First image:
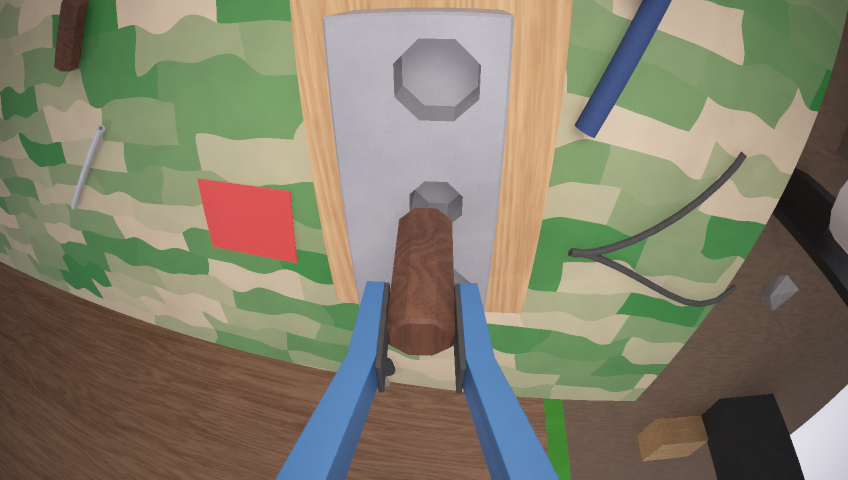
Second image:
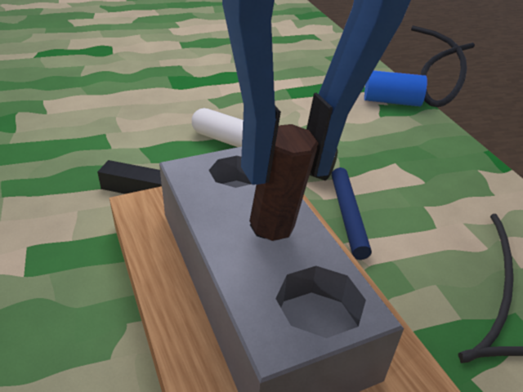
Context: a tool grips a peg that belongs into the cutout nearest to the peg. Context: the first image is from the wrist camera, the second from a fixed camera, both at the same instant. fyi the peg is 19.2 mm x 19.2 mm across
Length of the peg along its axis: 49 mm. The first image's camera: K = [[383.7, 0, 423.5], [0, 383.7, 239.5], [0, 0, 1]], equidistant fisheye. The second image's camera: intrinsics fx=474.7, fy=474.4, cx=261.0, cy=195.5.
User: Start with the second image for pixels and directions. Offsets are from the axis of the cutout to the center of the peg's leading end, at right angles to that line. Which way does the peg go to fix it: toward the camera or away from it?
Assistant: Away from the camera, 6.7 mm.

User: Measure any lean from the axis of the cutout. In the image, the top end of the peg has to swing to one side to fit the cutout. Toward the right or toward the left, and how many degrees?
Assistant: Toward the left, 6°

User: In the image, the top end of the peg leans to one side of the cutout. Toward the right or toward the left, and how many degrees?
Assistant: Toward the right, 6°

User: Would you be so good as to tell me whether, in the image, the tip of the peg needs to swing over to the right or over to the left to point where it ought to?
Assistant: It needs to swing 6° over to the right.

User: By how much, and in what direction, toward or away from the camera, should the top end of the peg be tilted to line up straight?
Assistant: 4° away from the camera
